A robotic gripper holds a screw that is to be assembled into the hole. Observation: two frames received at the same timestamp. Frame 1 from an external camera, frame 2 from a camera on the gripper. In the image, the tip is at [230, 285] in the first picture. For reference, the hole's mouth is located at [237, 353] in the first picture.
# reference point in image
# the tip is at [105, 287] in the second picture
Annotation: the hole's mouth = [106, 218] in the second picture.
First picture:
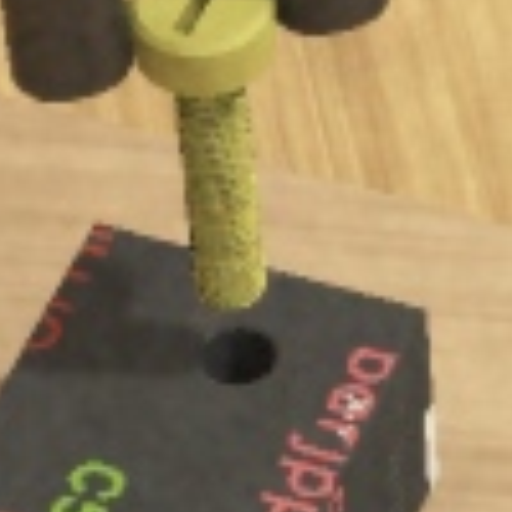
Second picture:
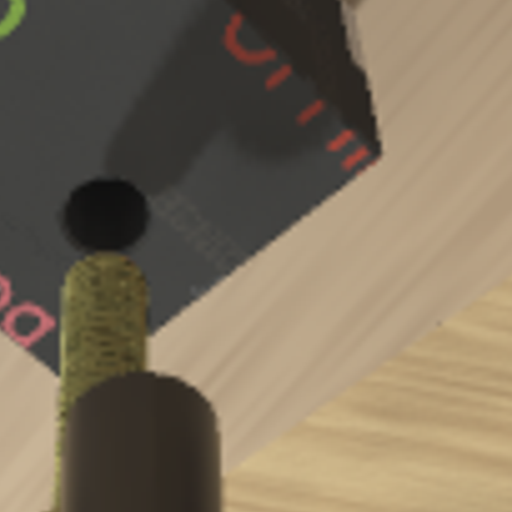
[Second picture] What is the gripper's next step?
It's lined up and straight, so guide it straight in.
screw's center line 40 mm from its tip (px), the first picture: [203, 31]
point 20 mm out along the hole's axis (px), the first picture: [225, 233]
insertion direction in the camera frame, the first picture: [0.07, 0.69, 0.72]
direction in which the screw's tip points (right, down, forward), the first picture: [0.07, 0.69, 0.72]
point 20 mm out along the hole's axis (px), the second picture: [104, 342]
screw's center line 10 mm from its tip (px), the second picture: [104, 352]
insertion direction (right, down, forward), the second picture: [0.01, -0.72, 0.70]
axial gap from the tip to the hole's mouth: 12 mm
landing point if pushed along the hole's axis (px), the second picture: [106, 218]
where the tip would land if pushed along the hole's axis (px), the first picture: [237, 353]
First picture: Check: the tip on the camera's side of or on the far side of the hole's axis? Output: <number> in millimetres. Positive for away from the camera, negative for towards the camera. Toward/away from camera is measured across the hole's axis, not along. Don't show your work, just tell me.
0
